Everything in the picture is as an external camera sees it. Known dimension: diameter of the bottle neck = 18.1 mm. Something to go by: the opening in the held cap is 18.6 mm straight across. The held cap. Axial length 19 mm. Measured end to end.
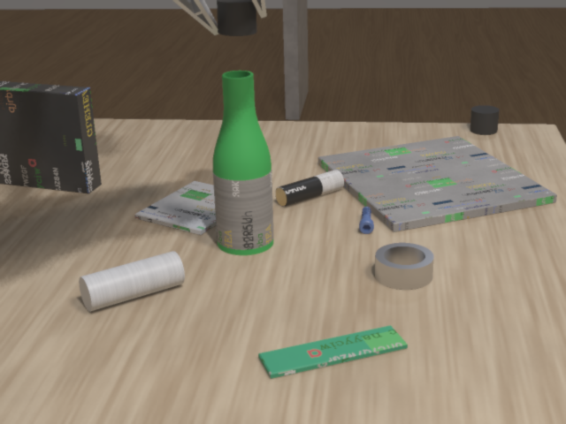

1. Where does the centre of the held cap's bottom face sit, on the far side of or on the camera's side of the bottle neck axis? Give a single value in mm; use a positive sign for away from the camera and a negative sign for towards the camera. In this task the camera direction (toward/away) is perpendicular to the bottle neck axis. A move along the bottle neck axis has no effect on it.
15

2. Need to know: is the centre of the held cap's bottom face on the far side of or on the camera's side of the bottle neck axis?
Far side

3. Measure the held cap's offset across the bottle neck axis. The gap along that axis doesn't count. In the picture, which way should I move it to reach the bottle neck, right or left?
left

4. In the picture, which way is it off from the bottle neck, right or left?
right
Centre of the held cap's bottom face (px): (237, 32)
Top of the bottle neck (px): (237, 74)
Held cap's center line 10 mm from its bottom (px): (236, 15)
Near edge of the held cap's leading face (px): (237, 36)
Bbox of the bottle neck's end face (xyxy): [222, 70, 253, 78]
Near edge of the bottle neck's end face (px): (237, 78)
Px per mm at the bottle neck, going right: 1.7
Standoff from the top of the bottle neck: 21 mm
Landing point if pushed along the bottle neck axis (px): (238, 67)
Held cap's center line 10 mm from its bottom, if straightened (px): (236, 15)
